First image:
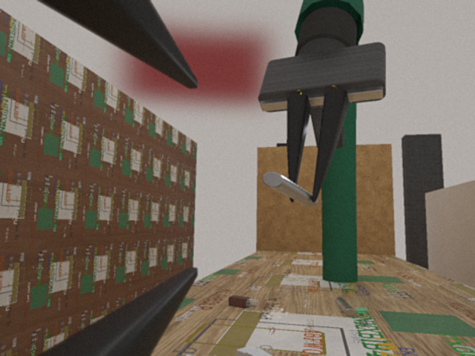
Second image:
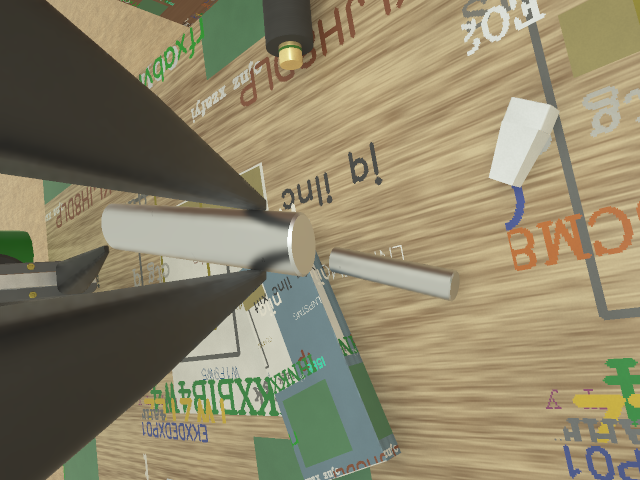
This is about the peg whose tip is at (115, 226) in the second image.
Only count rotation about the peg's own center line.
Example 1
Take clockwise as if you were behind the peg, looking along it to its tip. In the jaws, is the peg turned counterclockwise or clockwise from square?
counterclockwise
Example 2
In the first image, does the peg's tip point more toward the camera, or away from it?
toward
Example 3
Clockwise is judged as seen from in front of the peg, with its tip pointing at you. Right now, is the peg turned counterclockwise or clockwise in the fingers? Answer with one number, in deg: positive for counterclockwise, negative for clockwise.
-15
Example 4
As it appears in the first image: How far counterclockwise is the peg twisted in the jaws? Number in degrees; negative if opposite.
-15
